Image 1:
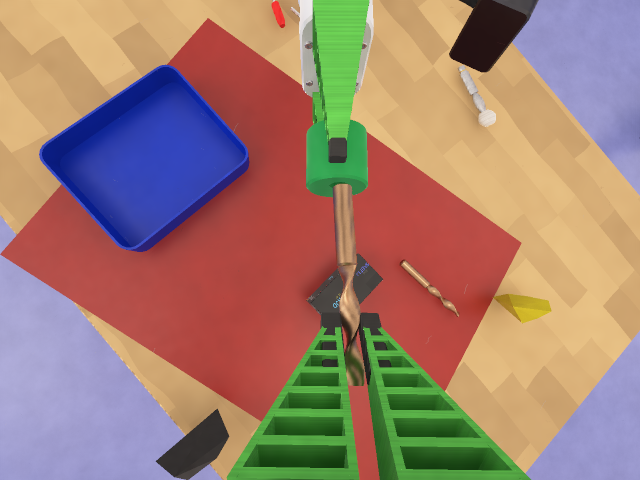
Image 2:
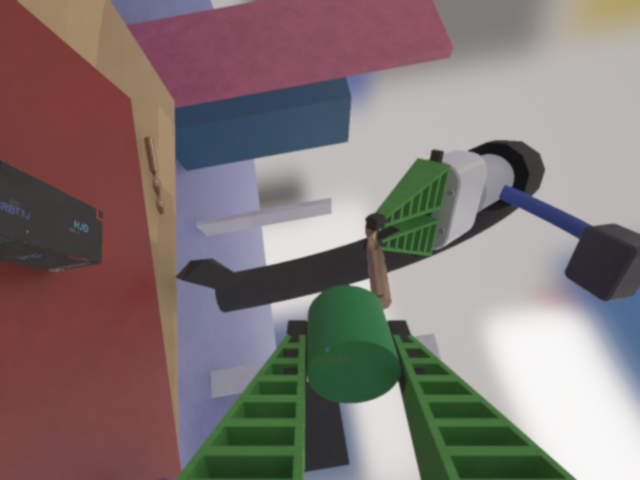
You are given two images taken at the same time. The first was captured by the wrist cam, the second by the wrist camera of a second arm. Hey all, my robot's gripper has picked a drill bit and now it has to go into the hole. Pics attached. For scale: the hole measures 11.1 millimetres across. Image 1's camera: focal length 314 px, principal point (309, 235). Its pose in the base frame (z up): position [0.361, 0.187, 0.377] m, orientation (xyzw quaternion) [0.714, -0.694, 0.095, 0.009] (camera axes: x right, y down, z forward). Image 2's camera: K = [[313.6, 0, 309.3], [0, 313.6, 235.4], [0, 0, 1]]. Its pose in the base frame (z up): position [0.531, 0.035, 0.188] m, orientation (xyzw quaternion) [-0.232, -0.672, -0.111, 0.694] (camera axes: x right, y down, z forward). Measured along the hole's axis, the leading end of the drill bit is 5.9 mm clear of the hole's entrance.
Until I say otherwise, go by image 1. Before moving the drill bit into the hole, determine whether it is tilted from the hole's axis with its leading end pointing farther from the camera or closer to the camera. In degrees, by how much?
6 deg farther
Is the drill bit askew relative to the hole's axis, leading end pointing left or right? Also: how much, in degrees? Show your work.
Leading end at (341, 186)
50 mm back along its center line: (347, 278)
If it were straight, that would be at (343, 280)
The difference has a component of 4.5 px right
At about 2.02 px/mm, that's 4.5 / 2.02 = 2.2 mm
Its rear end leans asin(2.2 / 50) = 3° that way, so its leading end points left
=> 3 deg left
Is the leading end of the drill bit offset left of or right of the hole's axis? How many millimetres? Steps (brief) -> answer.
Leading end at (341, 186), hole at (339, 185)
Gap along the axis ≈ 5.9 mm
Pushed straight in, it lands at (341, 176)
Its miss has a component of 2.9 px right
Scale that way ≈ 1.78 px/mm
Offset = 2.9 / 1.78 = 1.6 mm
=> 1.6 mm right
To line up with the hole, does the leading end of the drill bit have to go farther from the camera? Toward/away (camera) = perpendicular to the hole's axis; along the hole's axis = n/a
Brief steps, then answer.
Image 1: leading end at (341, 186), hole at (339, 185)
Image 2: leading end at (381, 303), hole at (354, 312)
Let g be the gap along the axis, d the offset away from image 1's camera, and s the offset to the right in image 1
s ≈ 1.6 mm
In image 1 it looks 0.5 mm out along the axis: 0.94 g + 0.35 d = 0.5
In image 2 it looks 14.4 mm across the axis (right is positive): -0.96 d + 0.29 s = 14.4
Solving: g = 5.9 mm, d = -14.5 mm
=> Yes
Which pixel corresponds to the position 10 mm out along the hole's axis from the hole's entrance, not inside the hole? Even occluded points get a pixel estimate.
(339, 201)
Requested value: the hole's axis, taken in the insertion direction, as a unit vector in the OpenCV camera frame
[0.01, -0.98, 0.20]
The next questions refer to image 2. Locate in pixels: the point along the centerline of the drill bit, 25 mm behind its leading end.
(377, 273)
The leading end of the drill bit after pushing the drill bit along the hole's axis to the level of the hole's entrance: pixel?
(384, 311)
